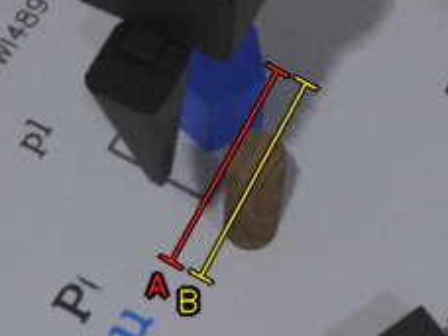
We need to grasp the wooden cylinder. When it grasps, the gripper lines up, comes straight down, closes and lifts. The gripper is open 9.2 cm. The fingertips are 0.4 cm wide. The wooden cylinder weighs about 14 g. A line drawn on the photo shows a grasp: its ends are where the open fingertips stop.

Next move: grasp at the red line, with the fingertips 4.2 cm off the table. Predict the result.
A finger catches its edge, and pushes it aside.
